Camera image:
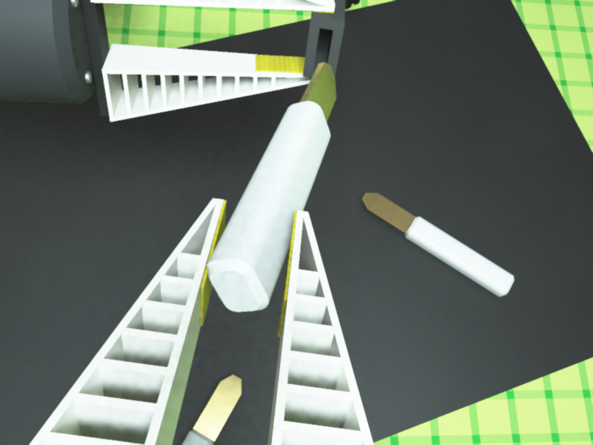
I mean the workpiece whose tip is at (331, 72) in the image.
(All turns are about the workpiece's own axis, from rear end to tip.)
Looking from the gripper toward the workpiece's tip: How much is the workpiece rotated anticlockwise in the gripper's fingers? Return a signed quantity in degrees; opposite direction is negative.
+27
